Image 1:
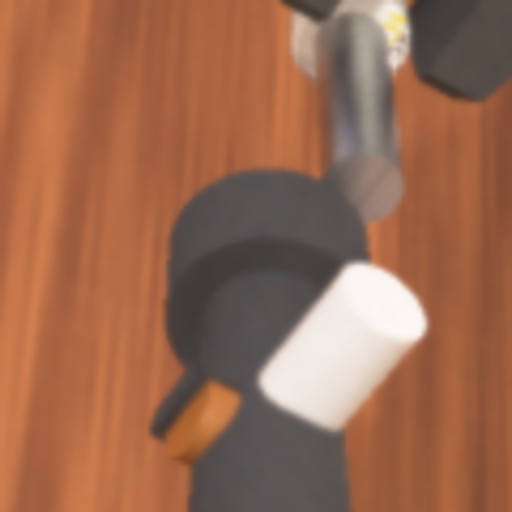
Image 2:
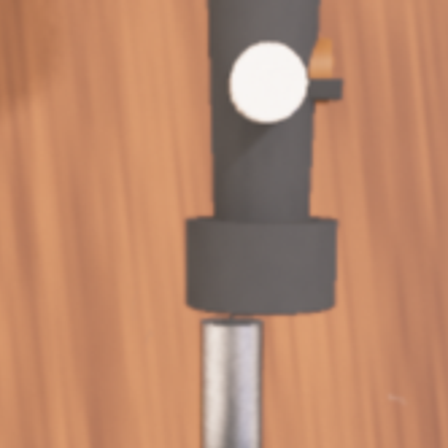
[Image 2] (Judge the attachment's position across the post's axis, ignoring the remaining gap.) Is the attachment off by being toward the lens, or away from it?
Away from the lens, 9 mm.

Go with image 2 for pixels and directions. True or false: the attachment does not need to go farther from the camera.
True

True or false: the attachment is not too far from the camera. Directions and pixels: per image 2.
False

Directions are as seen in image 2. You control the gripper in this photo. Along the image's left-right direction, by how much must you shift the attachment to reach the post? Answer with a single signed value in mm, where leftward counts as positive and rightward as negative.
+3 mm

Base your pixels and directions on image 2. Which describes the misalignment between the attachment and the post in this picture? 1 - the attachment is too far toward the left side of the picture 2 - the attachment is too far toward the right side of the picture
2
